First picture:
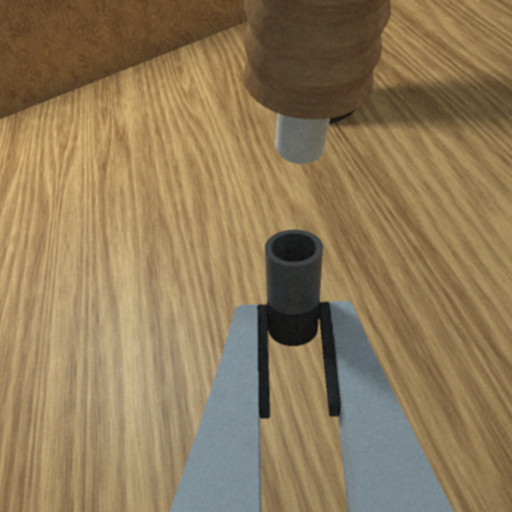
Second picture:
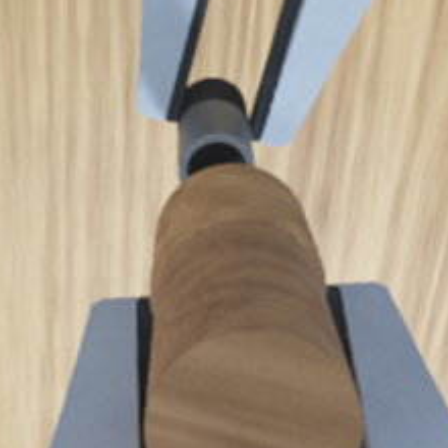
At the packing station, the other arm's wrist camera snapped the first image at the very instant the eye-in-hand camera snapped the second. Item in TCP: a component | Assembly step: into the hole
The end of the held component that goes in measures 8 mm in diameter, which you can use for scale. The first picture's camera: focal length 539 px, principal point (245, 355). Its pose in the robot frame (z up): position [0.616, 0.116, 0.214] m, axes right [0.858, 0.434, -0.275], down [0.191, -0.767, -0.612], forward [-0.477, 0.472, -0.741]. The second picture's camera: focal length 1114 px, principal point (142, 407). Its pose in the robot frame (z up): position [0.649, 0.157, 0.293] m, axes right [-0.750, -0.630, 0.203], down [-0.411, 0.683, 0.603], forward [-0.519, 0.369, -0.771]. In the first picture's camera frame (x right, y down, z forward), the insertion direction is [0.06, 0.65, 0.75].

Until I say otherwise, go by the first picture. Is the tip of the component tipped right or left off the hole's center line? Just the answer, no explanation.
left
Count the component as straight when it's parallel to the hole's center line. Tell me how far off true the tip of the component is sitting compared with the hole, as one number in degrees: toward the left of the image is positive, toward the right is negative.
5°
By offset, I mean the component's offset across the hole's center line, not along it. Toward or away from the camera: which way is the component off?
Toward the camera
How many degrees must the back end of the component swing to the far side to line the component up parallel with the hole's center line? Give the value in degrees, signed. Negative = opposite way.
11
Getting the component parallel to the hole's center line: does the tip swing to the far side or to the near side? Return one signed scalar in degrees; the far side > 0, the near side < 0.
-11
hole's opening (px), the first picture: (293, 247)
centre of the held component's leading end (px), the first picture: (299, 147)
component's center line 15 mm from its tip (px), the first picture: (310, 56)
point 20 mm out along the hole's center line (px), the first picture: (294, 153)
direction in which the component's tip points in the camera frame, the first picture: [-0.01, 0.49, 0.87]
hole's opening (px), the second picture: (216, 170)
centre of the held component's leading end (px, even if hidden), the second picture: (228, 214)
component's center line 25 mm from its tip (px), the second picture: (235, 273)
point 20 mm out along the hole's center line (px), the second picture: (222, 233)
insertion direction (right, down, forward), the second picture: [0.02, -0.59, 0.80]
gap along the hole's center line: 23.3 mm
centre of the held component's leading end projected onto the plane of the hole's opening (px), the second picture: (221, 142)
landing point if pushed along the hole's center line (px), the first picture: (297, 261)
